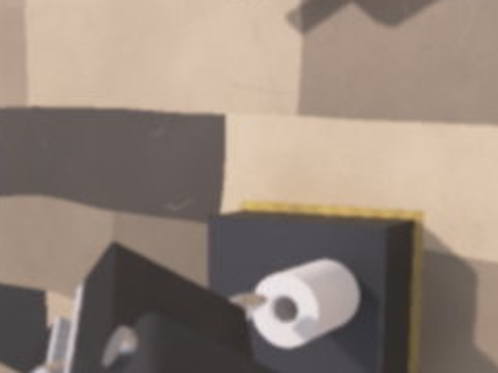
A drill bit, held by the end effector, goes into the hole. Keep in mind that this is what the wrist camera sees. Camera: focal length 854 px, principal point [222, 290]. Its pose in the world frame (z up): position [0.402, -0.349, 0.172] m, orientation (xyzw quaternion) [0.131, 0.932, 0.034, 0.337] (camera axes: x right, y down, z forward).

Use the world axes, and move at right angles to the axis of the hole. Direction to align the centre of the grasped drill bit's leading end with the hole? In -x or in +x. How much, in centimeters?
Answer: 0.11 cm -x
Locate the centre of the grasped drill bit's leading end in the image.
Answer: [257, 302]
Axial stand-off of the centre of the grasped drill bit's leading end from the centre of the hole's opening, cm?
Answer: 0.68 cm
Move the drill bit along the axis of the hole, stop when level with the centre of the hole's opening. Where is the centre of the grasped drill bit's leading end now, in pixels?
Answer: [274, 296]
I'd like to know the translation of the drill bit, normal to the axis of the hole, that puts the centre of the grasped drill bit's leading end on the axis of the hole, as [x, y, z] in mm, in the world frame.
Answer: [-1.1, 3.1, -0.2]
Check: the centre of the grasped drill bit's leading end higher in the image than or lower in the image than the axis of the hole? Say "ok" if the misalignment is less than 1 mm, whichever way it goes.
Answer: Higher
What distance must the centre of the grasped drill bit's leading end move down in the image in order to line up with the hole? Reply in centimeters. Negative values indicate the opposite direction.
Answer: +0.32
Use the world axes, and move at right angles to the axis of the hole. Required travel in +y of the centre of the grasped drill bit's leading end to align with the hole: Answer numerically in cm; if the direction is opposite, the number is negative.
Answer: +0.31
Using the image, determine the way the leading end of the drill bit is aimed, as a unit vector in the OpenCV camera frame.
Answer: [0.54, -0.19, 0.82]
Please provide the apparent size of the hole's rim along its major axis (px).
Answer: 28
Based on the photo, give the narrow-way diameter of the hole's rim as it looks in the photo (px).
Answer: 24
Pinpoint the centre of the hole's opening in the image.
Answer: [284, 310]
